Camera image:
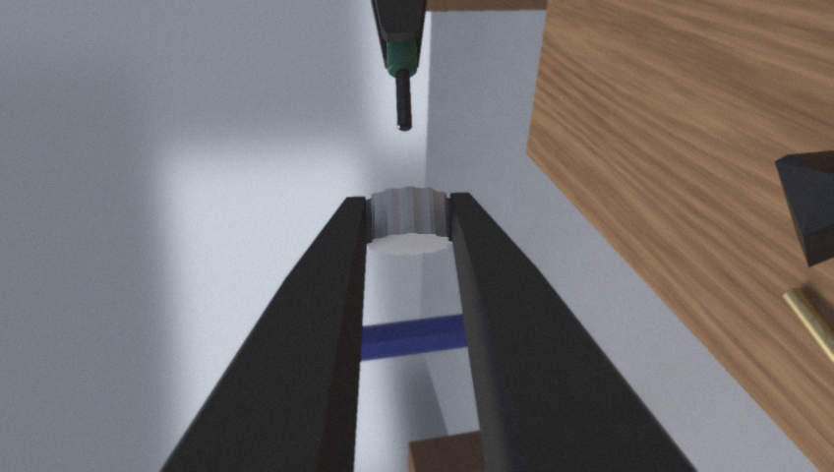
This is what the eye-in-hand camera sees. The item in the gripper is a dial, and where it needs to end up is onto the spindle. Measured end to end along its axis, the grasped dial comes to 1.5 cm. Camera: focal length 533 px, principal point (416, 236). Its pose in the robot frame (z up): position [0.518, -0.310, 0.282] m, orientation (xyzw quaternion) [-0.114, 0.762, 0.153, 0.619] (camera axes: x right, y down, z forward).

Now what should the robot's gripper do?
It's lined up and straight, so guide it straight on.

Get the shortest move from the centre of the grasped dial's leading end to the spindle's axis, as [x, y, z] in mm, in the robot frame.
[-0.1, -0.1, 0.0]

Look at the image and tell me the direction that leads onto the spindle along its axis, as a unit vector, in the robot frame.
[0.60, -0.79, -0.10]

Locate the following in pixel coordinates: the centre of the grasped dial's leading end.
(407, 201)

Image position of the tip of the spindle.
(404, 128)

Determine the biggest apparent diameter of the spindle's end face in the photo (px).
11

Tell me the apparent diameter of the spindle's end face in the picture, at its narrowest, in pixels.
5

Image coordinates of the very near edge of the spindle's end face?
(404, 126)

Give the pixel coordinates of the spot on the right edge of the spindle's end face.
(410, 128)

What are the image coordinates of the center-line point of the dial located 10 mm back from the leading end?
(408, 231)

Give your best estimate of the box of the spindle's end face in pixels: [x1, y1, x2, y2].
[399, 126, 410, 131]

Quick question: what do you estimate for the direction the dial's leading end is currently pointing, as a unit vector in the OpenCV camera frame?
[-0.04, -0.96, 0.27]

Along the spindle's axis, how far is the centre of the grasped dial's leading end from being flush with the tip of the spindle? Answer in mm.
25.8 mm

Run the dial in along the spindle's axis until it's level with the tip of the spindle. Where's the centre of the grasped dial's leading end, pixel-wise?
(404, 129)

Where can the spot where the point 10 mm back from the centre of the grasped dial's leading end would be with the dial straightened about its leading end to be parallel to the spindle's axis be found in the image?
(408, 231)
